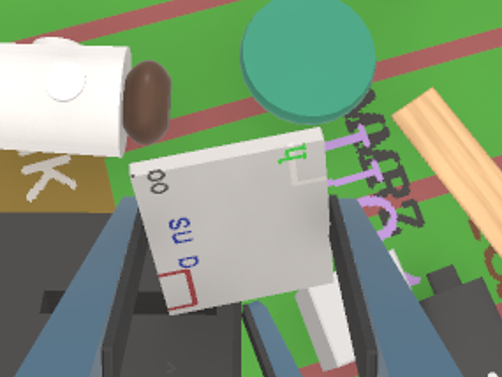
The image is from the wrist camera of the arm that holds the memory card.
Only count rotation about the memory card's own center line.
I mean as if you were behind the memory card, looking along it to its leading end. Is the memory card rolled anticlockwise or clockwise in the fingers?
Anticlockwise

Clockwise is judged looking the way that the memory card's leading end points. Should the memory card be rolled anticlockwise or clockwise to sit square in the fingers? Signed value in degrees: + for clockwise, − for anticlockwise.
9

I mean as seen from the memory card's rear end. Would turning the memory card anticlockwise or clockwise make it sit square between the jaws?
Clockwise

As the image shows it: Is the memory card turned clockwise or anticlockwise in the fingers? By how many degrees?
Anticlockwise, 9°
